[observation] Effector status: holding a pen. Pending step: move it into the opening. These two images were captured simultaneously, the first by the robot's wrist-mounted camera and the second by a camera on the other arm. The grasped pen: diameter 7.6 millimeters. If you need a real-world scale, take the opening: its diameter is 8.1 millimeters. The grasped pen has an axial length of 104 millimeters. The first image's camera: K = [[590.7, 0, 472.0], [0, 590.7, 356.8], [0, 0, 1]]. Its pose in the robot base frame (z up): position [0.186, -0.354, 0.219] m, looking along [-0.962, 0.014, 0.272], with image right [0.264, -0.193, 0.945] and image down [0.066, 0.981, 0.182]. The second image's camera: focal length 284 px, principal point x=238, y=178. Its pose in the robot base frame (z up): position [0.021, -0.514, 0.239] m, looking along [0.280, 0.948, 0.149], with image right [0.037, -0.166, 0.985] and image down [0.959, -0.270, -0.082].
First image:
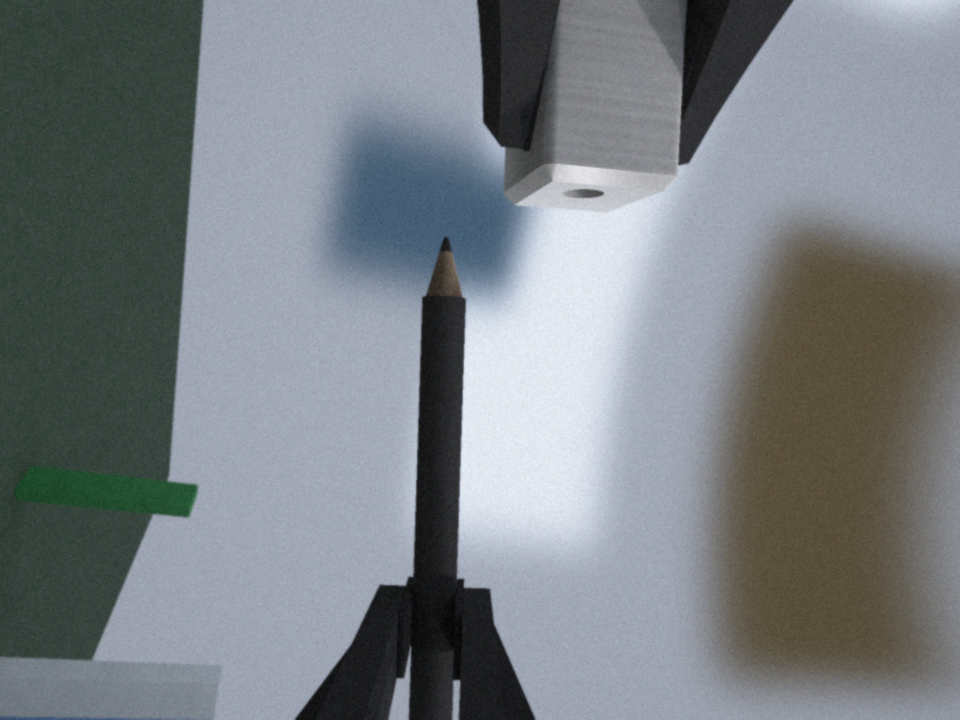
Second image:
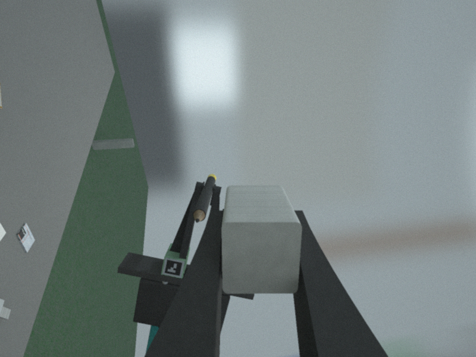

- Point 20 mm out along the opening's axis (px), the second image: x=248, y=204

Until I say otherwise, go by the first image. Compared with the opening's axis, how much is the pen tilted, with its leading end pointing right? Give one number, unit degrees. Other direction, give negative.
-0.3
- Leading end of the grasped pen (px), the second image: x=196, y=222

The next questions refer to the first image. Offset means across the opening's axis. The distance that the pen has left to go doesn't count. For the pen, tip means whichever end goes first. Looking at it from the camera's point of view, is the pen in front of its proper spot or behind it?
front

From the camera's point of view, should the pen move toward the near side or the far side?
Toward the far side.
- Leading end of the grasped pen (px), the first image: x=446, y=237
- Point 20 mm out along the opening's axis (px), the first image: x=578, y=297
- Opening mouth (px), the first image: x=583, y=193
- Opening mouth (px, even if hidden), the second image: x=250, y=218

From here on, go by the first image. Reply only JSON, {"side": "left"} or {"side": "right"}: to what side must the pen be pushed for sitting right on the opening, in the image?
{"side": "right"}

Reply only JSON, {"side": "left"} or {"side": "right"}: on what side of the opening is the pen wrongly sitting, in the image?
{"side": "left"}
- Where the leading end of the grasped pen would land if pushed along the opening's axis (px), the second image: x=193, y=231

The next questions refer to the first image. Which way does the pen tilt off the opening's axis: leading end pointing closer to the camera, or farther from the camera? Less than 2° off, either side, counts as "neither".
Farther
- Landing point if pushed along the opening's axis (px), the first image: x=448, y=172
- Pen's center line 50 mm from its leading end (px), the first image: x=436, y=525
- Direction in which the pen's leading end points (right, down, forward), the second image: [0.01, 0.23, -0.97]
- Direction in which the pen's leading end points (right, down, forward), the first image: [0.03, -1.00, -0.01]

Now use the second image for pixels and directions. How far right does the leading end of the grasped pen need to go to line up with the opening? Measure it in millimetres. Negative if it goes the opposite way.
26.9

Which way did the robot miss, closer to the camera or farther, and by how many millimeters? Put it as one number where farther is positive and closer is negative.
+10.5 mm

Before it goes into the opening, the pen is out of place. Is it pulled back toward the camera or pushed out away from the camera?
Pushed out
